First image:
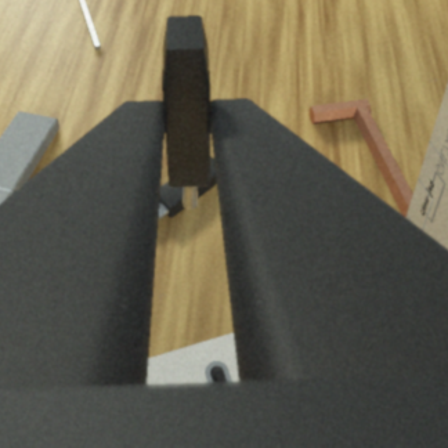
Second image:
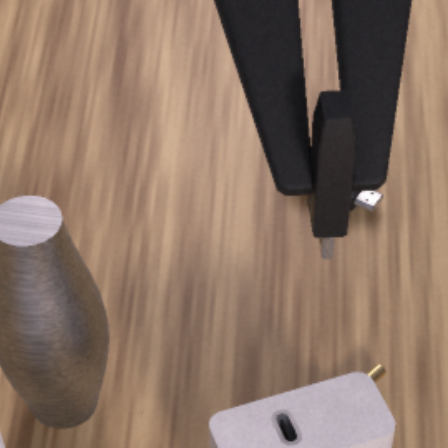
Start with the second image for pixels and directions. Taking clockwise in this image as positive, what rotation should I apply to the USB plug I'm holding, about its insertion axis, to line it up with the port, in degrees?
-15°
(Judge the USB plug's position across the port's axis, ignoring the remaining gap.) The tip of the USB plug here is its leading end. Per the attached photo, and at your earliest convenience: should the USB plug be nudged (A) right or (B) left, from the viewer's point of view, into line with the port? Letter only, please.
B
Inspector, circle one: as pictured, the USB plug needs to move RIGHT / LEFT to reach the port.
Left
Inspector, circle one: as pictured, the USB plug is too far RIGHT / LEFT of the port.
Right
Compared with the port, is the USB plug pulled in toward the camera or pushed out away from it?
Pulled in
